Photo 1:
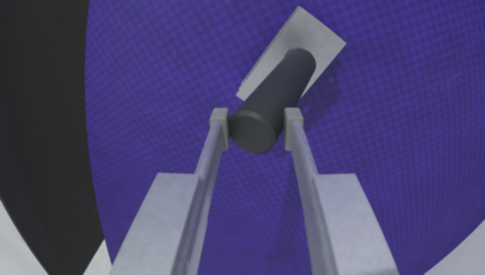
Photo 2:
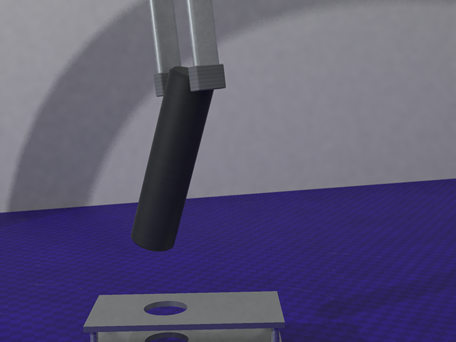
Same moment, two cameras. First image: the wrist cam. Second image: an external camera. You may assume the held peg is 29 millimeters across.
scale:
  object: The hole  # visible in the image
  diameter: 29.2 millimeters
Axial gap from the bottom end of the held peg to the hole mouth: 45.8 mm
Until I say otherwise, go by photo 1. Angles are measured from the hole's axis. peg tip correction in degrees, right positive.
-17
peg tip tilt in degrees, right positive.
17
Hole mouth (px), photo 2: [165, 308]
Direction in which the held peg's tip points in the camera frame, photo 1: [0.44, -0.57, 0.70]
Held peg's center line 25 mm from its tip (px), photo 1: [293, 72]
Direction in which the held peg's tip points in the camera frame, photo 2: [-0.25, 0.92, 0.31]
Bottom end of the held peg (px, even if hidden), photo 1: [301, 62]
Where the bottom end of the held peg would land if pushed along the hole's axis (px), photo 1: [298, 52]
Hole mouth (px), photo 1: [297, 60]
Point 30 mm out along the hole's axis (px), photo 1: [298, 67]
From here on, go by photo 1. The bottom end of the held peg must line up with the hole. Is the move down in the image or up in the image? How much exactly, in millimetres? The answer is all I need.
8.4 mm down
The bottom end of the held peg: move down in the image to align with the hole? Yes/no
Yes
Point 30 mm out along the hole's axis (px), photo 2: [164, 264]
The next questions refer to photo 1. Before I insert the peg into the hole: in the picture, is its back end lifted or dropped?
Dropped
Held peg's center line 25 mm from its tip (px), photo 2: [160, 207]
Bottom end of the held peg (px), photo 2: [151, 242]
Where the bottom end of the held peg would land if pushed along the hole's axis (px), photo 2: [154, 310]
